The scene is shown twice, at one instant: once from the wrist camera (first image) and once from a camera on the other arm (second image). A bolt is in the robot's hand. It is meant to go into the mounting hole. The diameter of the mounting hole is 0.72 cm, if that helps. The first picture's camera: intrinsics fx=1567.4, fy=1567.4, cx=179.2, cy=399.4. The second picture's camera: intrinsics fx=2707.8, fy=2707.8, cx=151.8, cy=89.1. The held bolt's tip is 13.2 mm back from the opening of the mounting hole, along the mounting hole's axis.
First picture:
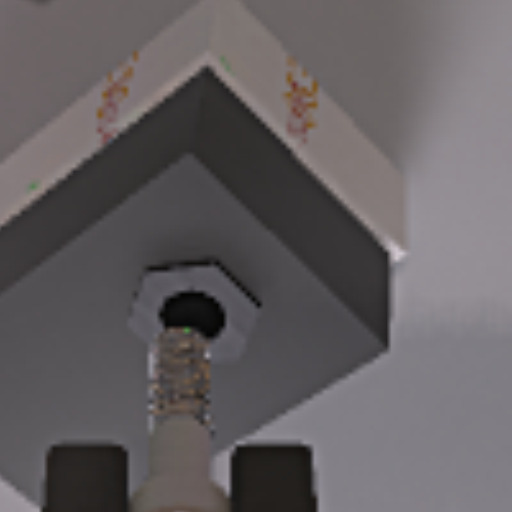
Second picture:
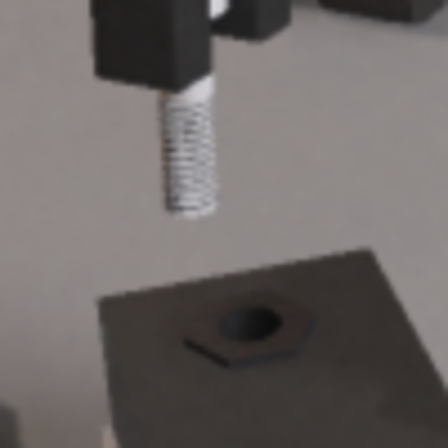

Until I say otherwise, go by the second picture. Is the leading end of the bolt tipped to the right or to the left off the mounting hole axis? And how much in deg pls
left, 3°
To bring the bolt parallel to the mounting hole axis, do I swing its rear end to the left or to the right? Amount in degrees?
left, 3°
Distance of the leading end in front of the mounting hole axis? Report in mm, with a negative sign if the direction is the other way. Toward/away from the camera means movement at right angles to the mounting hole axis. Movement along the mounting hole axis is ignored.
-3.5
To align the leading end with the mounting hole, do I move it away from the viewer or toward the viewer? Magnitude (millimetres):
toward, 3.5 mm
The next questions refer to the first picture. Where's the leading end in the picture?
(179, 349)
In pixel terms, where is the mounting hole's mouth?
(192, 317)
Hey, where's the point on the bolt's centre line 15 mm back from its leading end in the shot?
(179, 451)
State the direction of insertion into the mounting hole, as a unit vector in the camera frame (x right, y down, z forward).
[0.11, -0.65, 0.76]
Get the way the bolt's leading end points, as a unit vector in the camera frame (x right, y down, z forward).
[0.00, -0.64, 0.77]
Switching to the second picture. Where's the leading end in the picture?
(190, 207)
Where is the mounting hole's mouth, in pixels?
(249, 324)
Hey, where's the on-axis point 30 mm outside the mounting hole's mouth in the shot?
(225, 78)
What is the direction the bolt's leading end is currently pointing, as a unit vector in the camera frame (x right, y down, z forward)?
[0.05, 0.93, 0.36]
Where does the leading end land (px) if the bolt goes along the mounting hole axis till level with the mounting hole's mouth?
(201, 312)
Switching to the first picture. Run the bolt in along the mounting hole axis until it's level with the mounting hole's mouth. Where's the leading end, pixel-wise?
(193, 271)
